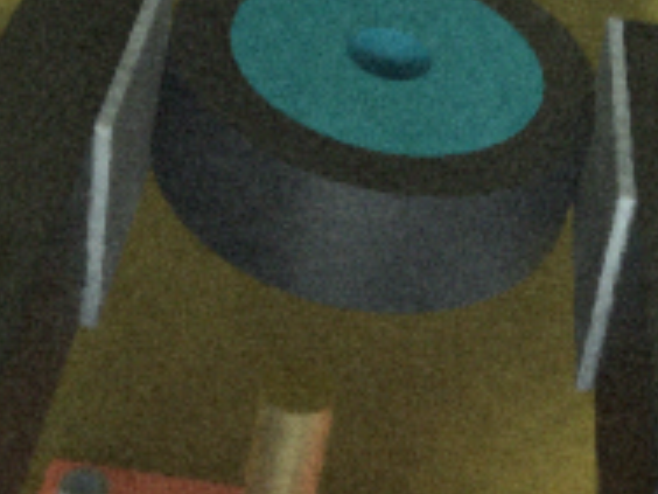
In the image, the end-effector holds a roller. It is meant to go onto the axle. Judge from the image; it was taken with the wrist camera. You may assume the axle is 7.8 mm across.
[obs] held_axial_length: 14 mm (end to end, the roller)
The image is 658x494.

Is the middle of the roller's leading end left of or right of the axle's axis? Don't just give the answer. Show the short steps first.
Leading end at (361, 168), axle at (299, 387)
Gap along the axis ≈ 30.2 mm
Pushed straight on, it lands at (316, 401)
Its miss has a component of 19.2 px right
Scale that way ≈ 9.61 px/mm
Offset = 19.2 / 9.61 = 2.0 mm
Answer: Right
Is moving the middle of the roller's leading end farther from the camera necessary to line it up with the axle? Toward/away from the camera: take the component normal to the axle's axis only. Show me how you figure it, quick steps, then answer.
Leading end at (361, 168), axle at (299, 387)
Gap along the axis ≈ 30.2 mm
Pushed straight on, it lands at (316, 401)
Its miss has a component of 11.6 px closer to the camera
Scale that way ≈ 7.19 px/mm
Offset = 11.6 / 7.19 = 1.6 mm
Answer: Yes
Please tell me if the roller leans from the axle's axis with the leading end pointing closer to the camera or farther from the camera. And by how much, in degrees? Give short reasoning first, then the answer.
If it were straight, the roller would be seen about 52° from end-on
It's seen about 53° from end-on
Its back end leans 53 - 52 = 1° farther from the camera, so its leading end points closer to the camera
Answer: Closer, 1°
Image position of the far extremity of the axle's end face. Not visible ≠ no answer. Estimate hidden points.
(304, 360)
